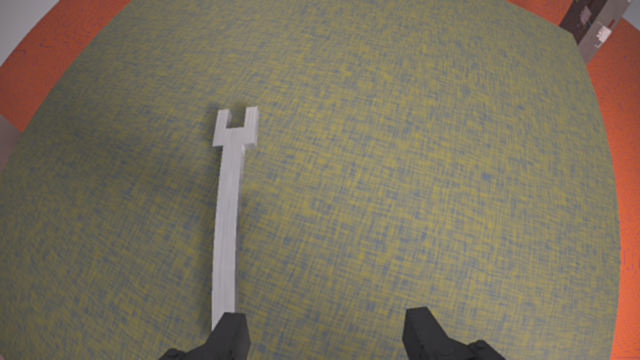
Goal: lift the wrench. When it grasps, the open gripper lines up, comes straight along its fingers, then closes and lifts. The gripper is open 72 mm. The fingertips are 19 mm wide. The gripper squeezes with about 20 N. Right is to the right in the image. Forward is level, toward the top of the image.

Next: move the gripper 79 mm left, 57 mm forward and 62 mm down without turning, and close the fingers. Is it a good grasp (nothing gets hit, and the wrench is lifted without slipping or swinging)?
Yes.

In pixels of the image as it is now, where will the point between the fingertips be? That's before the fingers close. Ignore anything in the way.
(217, 238)

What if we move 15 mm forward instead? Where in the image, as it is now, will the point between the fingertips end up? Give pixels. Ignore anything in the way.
(326, 298)

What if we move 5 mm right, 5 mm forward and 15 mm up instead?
(338, 322)

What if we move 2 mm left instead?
(321, 330)
